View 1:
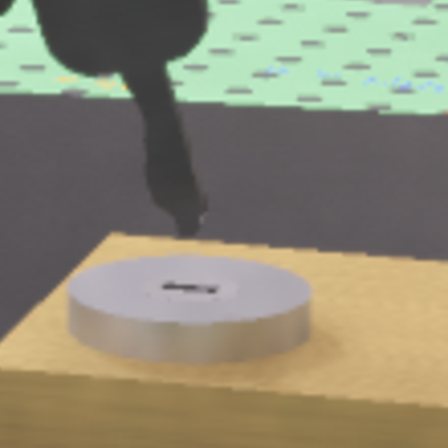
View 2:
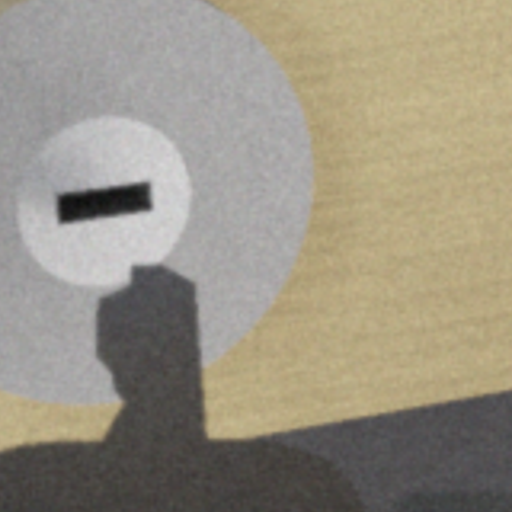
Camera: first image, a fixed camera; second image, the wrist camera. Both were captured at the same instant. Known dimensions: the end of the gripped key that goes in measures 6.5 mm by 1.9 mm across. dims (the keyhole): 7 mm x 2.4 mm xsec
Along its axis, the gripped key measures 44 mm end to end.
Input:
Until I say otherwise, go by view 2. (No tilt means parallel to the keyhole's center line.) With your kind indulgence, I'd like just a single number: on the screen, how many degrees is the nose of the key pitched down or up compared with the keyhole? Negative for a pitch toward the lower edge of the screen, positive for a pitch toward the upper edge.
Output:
+5°
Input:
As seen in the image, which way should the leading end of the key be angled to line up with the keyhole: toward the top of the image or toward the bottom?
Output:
bottom
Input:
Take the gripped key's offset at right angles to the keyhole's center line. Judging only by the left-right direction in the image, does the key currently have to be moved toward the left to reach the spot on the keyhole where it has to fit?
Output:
Yes
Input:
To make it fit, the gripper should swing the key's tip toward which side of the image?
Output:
Left
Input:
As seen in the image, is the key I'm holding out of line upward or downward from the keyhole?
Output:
downward
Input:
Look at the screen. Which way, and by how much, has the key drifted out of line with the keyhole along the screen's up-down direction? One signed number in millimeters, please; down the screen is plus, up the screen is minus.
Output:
+3 mm
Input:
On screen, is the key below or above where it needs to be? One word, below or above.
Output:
below
